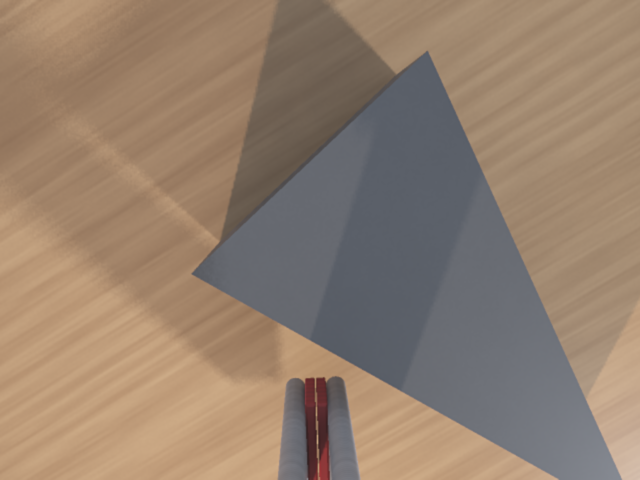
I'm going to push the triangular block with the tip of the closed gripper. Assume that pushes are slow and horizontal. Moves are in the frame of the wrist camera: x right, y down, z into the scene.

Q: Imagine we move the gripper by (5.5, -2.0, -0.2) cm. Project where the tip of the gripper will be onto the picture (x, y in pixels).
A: (547, 339)

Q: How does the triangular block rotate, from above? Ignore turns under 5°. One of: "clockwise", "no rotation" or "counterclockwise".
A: counterclockwise

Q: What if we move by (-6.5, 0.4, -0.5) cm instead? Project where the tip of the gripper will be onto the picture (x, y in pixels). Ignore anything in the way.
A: (42, 444)
